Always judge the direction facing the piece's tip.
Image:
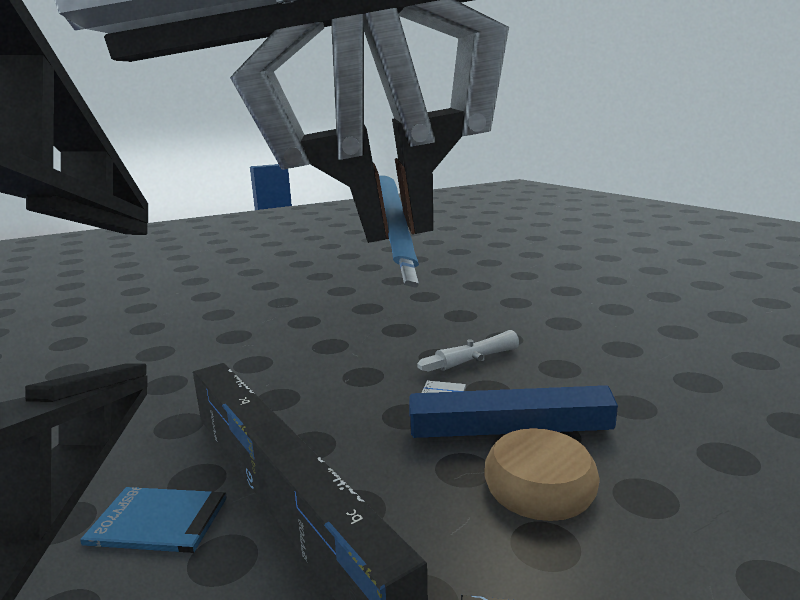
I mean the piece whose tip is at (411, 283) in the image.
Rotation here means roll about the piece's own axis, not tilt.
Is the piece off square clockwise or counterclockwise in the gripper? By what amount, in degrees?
26.2° clockwise
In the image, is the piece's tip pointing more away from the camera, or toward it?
Toward
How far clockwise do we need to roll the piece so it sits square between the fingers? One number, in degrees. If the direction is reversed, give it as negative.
-26.2
